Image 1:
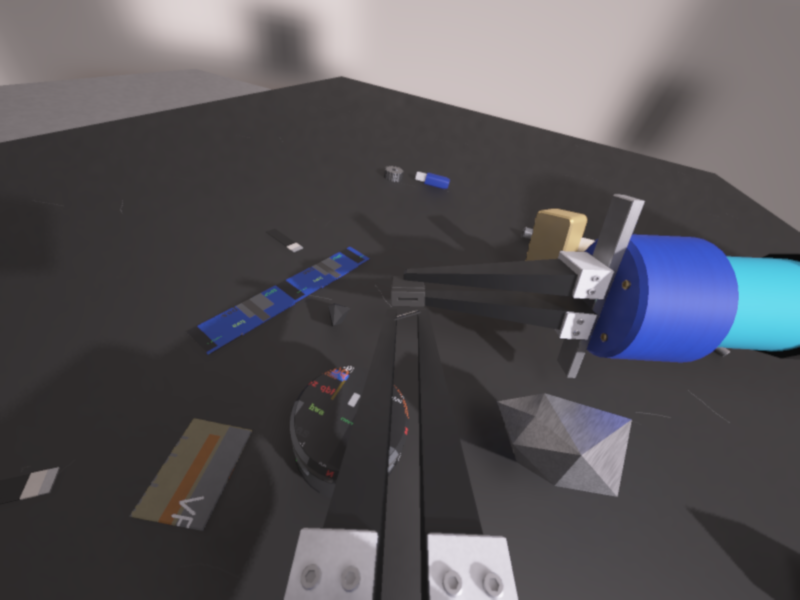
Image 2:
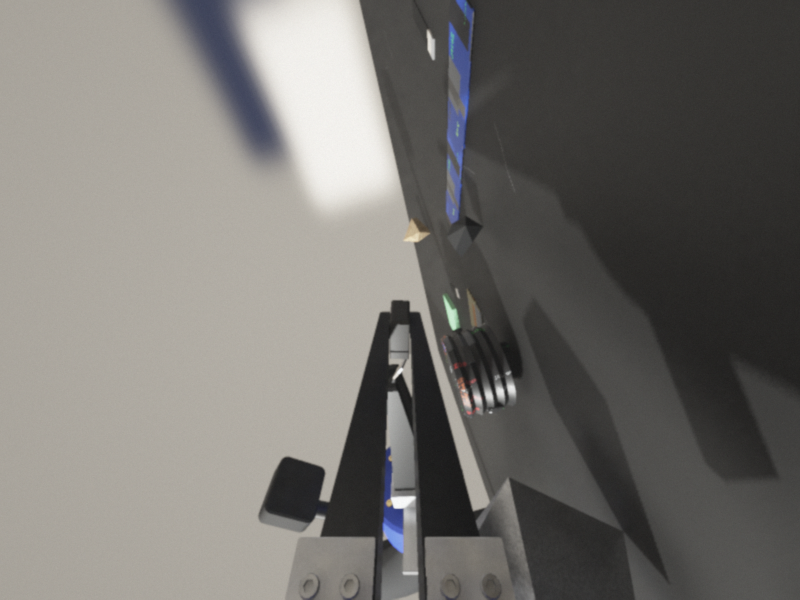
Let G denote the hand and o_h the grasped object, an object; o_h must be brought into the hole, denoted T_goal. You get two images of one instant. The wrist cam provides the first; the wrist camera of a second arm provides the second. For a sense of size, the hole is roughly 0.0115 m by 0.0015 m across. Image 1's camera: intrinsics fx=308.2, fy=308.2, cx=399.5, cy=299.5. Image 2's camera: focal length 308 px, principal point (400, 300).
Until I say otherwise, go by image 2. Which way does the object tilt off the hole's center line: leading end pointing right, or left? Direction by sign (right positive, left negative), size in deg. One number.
29.6

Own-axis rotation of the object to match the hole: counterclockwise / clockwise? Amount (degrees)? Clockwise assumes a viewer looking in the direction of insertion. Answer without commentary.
clockwise, 17.6°

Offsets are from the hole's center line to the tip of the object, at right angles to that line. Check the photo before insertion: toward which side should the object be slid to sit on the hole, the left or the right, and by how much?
The left, 2.6 mm

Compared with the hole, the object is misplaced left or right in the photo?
Right

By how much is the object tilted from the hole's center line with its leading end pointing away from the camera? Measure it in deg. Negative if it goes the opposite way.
-0.4

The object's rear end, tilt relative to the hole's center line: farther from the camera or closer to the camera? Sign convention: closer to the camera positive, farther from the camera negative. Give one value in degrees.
-0.4

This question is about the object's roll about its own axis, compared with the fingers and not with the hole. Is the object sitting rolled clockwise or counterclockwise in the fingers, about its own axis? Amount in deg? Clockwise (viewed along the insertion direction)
counterclockwise, 17.6°
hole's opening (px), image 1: (407, 299)
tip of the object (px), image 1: (407, 314)
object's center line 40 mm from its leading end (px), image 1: (407, 315)
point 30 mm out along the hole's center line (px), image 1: (407, 328)
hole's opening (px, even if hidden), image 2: (400, 346)
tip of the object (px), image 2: (404, 362)
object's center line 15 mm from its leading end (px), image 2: (391, 378)
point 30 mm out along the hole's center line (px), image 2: (400, 384)
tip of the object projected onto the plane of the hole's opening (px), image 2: (404, 346)
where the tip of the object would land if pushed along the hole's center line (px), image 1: (407, 303)
